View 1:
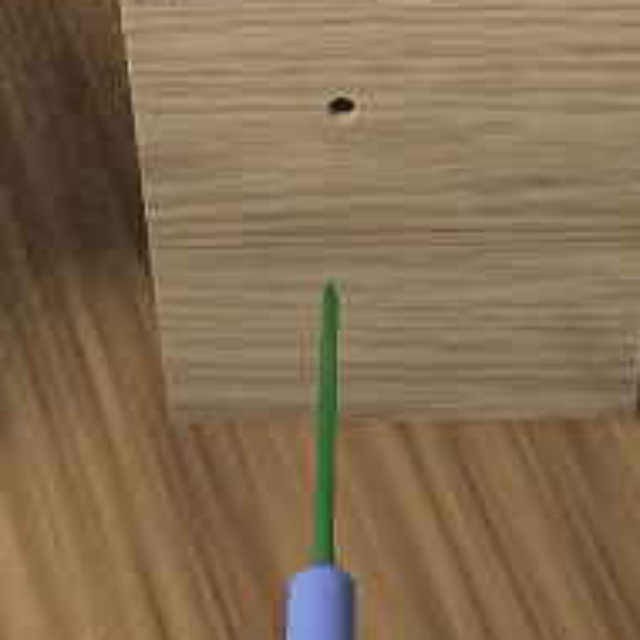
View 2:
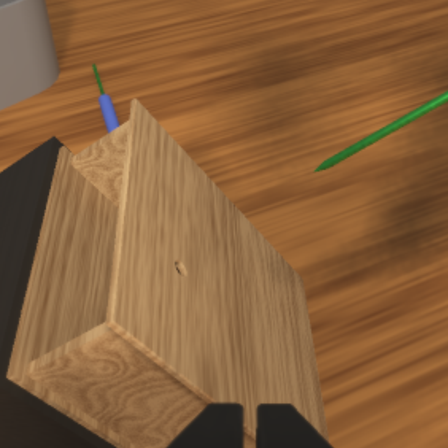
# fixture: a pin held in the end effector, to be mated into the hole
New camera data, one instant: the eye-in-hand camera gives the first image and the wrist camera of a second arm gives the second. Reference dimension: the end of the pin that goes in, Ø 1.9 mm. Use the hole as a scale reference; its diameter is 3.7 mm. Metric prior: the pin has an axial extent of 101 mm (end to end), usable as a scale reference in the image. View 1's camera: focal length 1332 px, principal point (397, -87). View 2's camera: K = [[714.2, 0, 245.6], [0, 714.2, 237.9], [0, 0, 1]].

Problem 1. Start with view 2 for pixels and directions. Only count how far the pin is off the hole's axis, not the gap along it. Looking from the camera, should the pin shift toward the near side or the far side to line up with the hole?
Far side
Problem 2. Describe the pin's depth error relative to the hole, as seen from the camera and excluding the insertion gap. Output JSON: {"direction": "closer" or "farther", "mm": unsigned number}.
{"direction": "closer", "mm": 4.1}
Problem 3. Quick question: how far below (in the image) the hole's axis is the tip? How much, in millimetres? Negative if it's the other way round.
-4.6
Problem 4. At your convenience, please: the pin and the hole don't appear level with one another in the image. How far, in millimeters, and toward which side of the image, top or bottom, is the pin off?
Toward the top, 4.6 mm
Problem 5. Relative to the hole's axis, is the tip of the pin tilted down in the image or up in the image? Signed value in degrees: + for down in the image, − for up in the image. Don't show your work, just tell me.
0
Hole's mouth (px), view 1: (342, 110)
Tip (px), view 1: (330, 279)
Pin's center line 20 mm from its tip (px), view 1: (327, 416)
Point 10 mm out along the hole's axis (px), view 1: (340, 153)
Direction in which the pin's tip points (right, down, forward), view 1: [-0.02, -0.49, 0.87]
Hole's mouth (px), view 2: (180, 268)
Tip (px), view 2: (314, 171)
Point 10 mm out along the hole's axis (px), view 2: (214, 249)
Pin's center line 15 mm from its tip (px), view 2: (376, 136)
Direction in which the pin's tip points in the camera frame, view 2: [-0.83, 0.45, 0.34]
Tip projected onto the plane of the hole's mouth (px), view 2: (164, 255)
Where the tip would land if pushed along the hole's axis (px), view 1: (338, 76)
